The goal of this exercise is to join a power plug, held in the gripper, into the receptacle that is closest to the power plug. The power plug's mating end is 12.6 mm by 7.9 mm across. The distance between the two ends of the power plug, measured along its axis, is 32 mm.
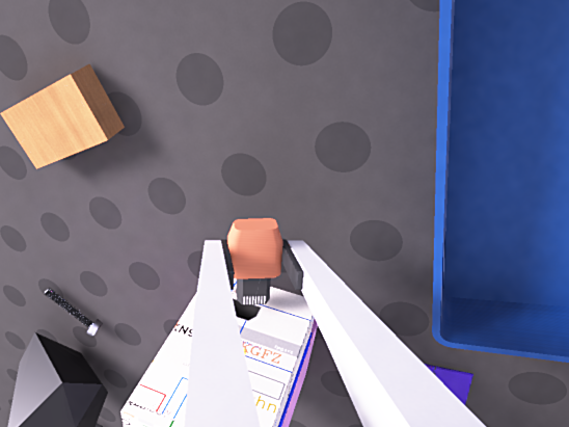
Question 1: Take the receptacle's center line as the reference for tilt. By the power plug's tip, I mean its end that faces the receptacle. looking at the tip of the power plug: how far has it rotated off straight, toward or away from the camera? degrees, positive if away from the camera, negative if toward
-9°

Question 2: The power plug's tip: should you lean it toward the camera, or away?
away

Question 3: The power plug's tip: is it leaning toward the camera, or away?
toward

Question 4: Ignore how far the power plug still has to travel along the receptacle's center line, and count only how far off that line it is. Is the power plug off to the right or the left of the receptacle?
It's off to the right.

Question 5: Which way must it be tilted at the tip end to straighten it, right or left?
left

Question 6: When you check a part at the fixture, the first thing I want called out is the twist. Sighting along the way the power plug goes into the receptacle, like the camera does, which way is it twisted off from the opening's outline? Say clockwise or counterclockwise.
counterclockwise

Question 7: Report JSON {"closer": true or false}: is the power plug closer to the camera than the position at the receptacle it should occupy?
{"closer": false}

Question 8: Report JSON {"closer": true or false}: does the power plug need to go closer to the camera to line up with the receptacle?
{"closer": true}

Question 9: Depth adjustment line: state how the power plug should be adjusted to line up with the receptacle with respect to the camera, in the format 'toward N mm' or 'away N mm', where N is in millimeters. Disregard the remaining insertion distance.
toward 2.1 mm
